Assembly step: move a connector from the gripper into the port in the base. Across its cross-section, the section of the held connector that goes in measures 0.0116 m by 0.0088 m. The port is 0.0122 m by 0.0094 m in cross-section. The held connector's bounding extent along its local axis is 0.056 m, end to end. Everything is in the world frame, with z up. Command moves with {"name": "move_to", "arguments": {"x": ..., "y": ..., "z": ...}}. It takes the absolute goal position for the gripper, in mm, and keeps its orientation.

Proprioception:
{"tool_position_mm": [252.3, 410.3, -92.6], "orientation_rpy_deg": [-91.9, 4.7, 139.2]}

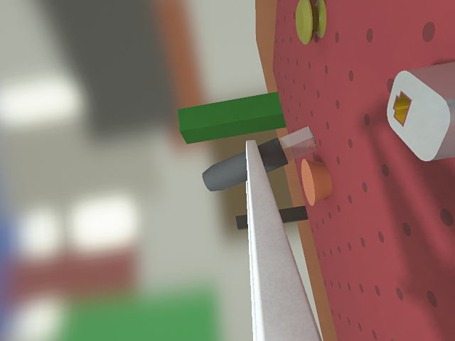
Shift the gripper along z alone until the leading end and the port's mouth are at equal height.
{"name": "move_to", "arguments": {"x": 252.3, "y": 410.3, "z": -133.9}}
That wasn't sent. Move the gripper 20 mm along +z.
{"name": "move_to", "arguments": {"x": 252.3, "y": 410.3, "z": -72.6}}
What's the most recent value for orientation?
[-91.9, 4.7, 139.2]
